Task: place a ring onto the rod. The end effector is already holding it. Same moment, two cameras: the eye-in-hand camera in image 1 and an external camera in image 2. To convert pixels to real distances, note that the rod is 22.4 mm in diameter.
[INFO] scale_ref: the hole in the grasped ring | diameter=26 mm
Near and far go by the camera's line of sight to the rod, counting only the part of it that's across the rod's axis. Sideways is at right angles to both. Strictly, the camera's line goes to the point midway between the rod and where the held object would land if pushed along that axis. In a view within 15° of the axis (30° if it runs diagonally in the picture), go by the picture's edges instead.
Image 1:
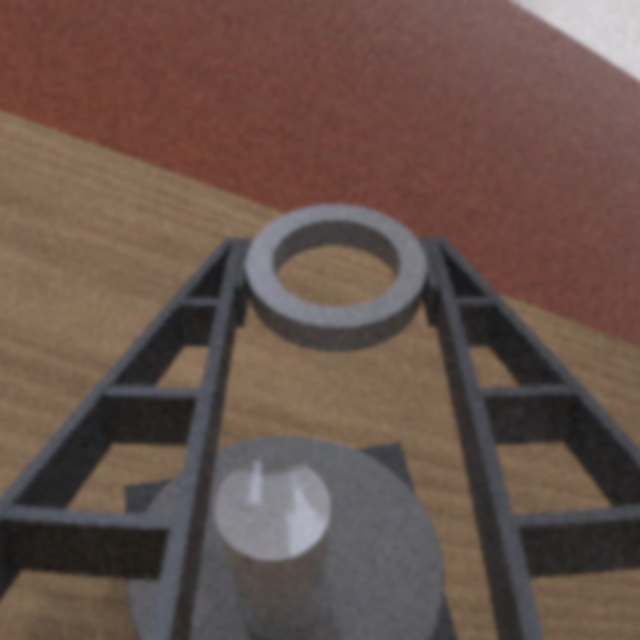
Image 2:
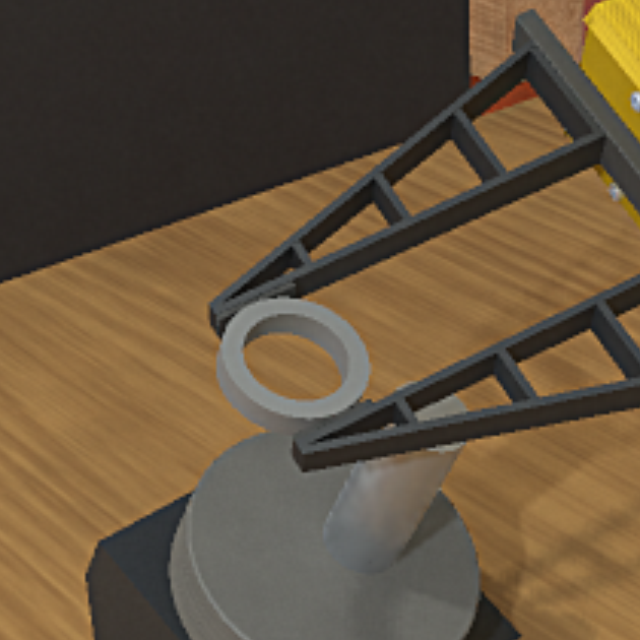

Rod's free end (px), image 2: (430, 416)

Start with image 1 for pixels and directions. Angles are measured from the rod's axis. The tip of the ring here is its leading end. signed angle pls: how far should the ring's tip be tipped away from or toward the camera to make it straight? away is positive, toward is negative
+4°

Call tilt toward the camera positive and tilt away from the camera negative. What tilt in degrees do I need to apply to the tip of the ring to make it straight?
-4°
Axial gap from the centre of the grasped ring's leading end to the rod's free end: 17 mm
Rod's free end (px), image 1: (272, 506)
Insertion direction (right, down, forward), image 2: [-0.28, 0.62, 0.73]
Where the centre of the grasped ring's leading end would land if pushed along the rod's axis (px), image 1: (334, 337)
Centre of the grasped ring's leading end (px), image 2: (289, 375)
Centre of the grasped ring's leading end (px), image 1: (335, 287)
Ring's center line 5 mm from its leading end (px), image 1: (336, 270)
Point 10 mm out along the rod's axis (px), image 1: (269, 483)
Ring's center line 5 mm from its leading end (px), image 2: (293, 363)

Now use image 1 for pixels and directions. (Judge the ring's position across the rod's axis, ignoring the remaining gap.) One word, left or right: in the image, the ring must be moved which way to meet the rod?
left

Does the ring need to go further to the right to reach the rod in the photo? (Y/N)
N

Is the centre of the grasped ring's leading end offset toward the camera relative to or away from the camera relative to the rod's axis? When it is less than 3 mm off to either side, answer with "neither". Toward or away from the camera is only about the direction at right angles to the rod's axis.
Away

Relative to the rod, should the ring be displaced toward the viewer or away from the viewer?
Toward the viewer
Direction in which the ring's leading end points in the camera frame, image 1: [-0.01, 0.73, 0.68]
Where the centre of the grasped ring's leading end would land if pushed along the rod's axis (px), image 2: (269, 417)

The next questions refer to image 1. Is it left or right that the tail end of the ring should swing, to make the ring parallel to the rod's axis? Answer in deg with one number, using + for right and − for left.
0
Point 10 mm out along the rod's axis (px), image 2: (443, 392)

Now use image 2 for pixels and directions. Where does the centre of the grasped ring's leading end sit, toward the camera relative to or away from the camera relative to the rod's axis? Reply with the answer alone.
Toward
